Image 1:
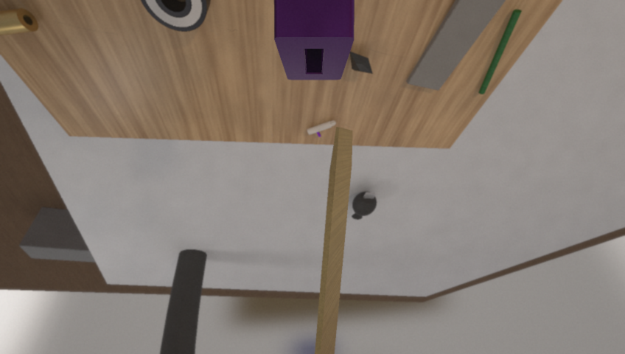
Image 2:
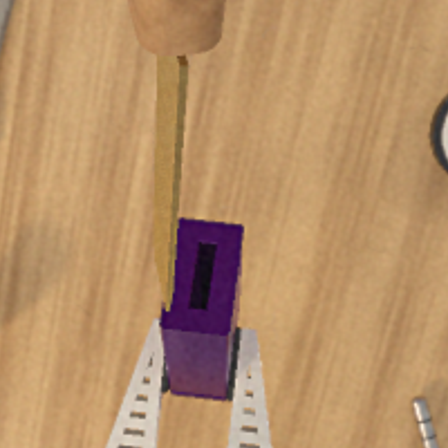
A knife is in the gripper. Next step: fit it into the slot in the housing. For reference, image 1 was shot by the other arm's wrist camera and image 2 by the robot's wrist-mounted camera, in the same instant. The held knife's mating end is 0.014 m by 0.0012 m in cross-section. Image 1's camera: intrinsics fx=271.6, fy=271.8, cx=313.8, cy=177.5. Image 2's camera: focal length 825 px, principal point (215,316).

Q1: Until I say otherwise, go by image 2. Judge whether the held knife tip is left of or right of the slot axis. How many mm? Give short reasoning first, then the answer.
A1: Tip at (161,285), slot at (202,274)
Gap along the axis ≈ 17.5 mm
Pushed straight in, it lands at (166,320)
Its miss has a component of 39.8 px left
Scale that way ≈ 4.46 px/mm
Offset = 39.8 / 4.46 = 8.9 mm
Answer: left, 8.9 mm
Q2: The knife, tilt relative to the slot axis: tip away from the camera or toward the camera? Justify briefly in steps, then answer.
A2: If it were straight, the knife would be seen about 27° from end-on
It's seen about 30° from end-on
Its back end leans 30 - 27 = 3° away from the camera, so its tip points toward the camera
Answer: toward
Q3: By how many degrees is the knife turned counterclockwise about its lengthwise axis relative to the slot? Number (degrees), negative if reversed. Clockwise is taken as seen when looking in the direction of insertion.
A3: 20
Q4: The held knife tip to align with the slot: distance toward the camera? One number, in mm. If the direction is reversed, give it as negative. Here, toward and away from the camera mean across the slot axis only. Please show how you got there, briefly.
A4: Image 2: tip at (161,285), slot at (202,274)
Image 1: tip at (345,128), slot at (314,63)
Let g be the gap along the axis, d the offset away from image 2's camera, and s the offset to the right in image 2
s ≈ -8.9 mm
In image 2 it looks -1.9 mm out along the axis: 0.46 g + 0.89 d + 0.05 s = -1.9
In image 1 it looks 12.5 mm out along the axis: 0.95 g + 0.32 d + 0.07 s = 12.5
Solving: g = 17.4 mm, d = -10.6 mm
Answer: -10.6
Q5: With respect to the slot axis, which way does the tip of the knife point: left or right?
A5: left
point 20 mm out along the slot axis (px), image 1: (314,144)
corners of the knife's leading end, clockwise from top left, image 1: (336,126), (339,127), (352,130), (350,130)
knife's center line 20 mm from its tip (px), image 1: (337,222)
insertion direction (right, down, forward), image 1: [0.00, -1.00, -0.07]
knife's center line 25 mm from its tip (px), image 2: (165,214)
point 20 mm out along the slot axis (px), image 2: (201,230)
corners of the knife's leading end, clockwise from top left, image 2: (154,260), (157,260), (168,310), (165,311)
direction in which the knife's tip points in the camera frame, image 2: [-0.08, 0.47, 0.88]
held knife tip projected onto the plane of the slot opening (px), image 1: (346,41)
